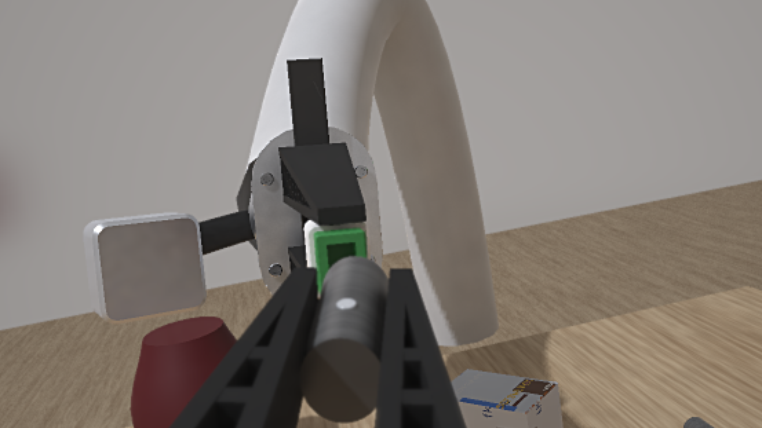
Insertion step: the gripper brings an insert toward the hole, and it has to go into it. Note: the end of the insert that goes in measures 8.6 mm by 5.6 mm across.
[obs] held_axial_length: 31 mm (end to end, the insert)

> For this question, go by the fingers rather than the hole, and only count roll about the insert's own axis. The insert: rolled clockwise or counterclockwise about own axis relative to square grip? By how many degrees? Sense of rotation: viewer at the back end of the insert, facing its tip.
0°
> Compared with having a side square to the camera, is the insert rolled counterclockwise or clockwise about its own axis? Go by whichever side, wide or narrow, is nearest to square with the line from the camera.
counterclockwise
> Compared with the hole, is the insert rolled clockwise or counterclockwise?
clockwise
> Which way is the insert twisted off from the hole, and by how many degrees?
Clockwise, 3°
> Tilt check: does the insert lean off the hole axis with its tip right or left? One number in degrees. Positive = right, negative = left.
10
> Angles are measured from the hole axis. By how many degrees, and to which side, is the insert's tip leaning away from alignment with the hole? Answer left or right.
10 degrees, right
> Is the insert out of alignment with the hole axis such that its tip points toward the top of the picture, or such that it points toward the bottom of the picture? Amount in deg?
up, 19°
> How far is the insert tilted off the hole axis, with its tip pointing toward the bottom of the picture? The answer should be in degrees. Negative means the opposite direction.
-19
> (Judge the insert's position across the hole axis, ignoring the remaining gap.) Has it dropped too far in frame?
No
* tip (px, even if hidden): (359, 276)
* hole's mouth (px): (342, 264)
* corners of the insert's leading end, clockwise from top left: (347, 259), (371, 260), (371, 292), (348, 292)
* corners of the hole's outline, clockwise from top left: (326, 244), (355, 241), (359, 284), (330, 287)
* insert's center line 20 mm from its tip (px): (349, 336)
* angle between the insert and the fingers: 0°
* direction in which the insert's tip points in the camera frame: [0.01, -0.38, 0.92]
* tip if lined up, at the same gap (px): (352, 280)
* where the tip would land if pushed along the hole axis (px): (349, 261)
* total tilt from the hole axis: 22°
